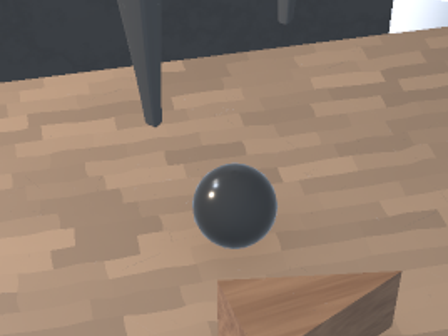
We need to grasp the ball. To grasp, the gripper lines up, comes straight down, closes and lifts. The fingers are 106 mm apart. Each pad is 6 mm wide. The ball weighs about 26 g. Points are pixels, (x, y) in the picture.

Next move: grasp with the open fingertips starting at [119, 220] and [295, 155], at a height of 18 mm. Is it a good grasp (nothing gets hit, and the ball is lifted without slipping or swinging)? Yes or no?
No
